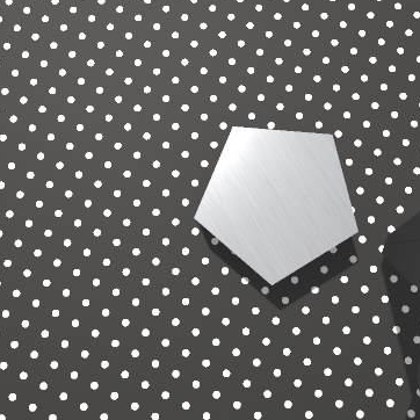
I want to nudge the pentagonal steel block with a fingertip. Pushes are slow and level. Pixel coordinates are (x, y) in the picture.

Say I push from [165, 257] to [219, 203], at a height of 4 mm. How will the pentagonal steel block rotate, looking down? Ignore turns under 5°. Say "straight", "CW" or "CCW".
CW
